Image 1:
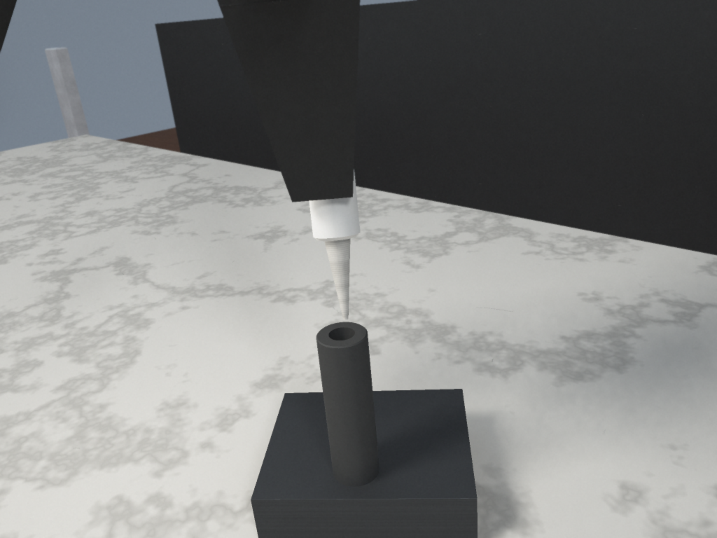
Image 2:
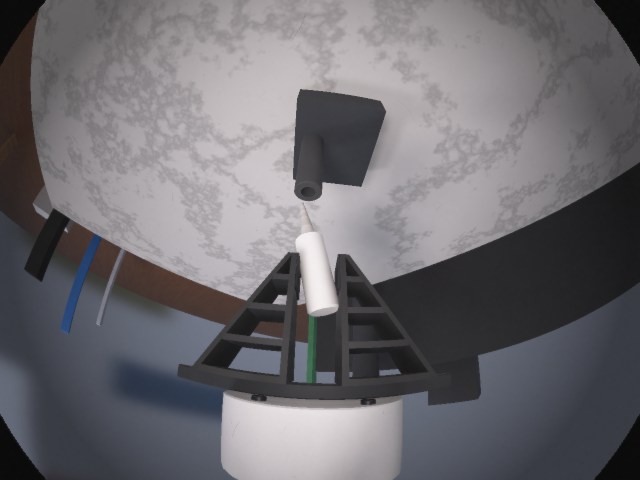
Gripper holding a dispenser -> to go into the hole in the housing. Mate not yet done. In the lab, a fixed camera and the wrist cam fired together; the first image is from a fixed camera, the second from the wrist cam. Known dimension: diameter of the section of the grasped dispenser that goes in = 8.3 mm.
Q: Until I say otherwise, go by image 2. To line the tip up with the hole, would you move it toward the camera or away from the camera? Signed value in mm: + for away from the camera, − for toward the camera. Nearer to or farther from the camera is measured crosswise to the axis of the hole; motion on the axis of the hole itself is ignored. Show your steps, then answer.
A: Image 2: tip at [301, 202], hole at [308, 192]
Image 1: tip at [345, 319], hole at [341, 333]
Let g be the gap along the axis, d the offset away from image 2's camera, and s the offset to the right in image 2
s ≈ -3.0 mm
In image 2 it looks 6.5 mm out along the axis: 0.7 g + 0.71 d + 0.01 s = 6.5
In image 1 it looks 1.8 mm across the axis (right is positive): 0.99 d + 0.16 s = 1.8
Solving: g = 7.0 mm, d = 2.3 mm
Answer: -2.3

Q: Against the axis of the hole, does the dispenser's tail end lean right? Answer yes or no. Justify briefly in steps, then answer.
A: Tip at [301, 202]
50 mm back along its center line: [317, 280]
If it were straight, that would be at [294, 282]
The difference has a component of 23.1 px right
At about 2.14 px/mm, that's 23.1 / 2.14 = 10.8 mm
Its tail end leans asin(10.8 / 50) = 12° that way, so its tip points left
Answer: yes

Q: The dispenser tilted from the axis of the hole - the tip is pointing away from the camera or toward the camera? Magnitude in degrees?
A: 2° away

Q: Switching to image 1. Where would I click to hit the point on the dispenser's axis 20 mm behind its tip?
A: [339, 257]

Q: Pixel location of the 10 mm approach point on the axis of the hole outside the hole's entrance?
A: [338, 306]

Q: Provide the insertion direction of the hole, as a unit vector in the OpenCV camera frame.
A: [0.08, 0.91, 0.40]

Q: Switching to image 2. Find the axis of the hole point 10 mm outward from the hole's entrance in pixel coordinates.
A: [306, 204]

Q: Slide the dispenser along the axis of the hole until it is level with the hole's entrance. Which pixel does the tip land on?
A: [302, 194]

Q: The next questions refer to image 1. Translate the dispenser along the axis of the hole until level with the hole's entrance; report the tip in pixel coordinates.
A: [347, 338]

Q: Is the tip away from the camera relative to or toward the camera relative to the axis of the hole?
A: toward

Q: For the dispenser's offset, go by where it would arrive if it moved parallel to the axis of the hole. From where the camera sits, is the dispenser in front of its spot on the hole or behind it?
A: in front
